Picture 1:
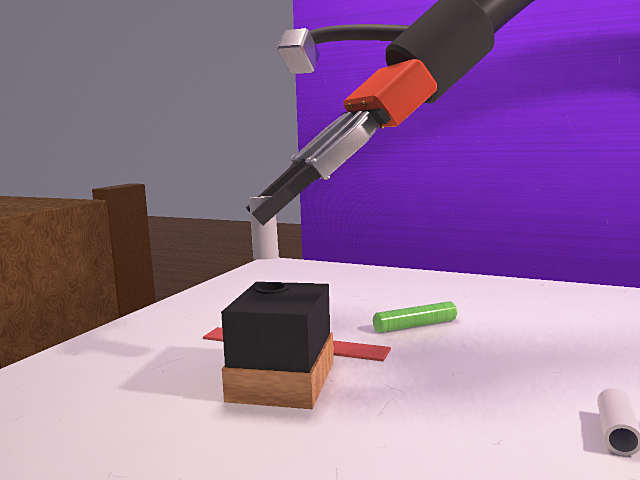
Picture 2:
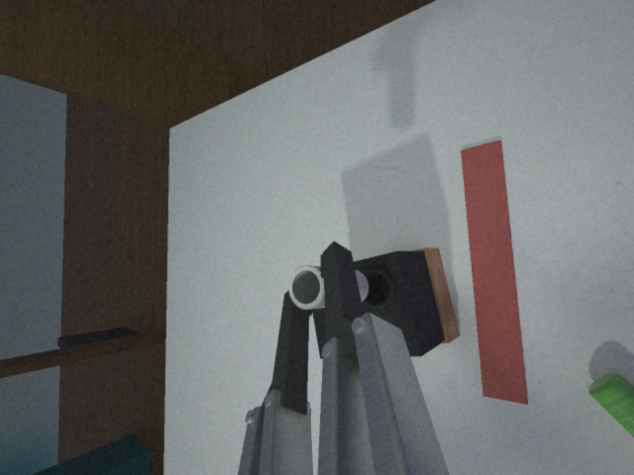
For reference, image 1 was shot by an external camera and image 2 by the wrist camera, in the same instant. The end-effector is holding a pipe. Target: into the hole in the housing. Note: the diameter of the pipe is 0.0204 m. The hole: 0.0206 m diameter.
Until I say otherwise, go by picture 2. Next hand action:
Tilt the pipe's tail end 4° toward the bottom of the picture and 8° further from the camera, pivoting on its tip. Move the pipe 3 mm toward the bottom of the picture and 1 mm nearer to the camera. Then push it straight in.
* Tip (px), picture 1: (266, 258)
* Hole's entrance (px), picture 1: (271, 286)
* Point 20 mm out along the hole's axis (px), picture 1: (270, 262)
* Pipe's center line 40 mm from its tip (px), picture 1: (262, 208)
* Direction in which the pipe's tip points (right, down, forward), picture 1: [0.06, 1.00, 0.05]
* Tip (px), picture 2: (352, 287)
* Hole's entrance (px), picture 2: (374, 289)
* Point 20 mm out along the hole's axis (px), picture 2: (357, 292)
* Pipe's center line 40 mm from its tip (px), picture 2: (316, 287)
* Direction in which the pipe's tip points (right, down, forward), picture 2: [0.53, 0.12, 0.84]
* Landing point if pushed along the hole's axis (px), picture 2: (372, 284)
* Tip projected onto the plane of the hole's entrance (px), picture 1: (267, 286)
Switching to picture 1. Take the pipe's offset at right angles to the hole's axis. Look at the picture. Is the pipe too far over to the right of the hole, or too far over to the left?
left
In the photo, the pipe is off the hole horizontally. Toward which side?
The left side
